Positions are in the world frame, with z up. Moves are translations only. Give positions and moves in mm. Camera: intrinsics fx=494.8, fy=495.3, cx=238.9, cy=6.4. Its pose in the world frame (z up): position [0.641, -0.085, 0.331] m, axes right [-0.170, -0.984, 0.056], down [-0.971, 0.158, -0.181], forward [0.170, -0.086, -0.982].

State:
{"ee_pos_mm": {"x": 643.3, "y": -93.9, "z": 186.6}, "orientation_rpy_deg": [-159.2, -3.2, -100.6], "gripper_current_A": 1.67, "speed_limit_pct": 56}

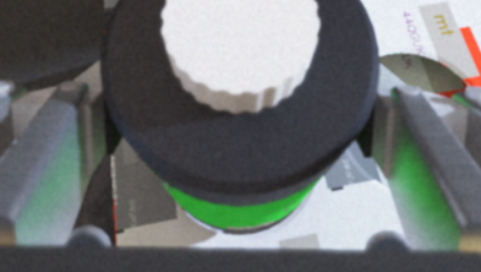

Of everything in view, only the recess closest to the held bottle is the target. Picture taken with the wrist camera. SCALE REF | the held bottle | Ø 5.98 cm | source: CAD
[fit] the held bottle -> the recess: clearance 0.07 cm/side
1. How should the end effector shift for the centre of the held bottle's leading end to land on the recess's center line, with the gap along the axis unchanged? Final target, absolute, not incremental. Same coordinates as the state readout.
{"x": 643.9, "y": -94.1, "z": 186.4}

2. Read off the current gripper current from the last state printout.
1.67 A
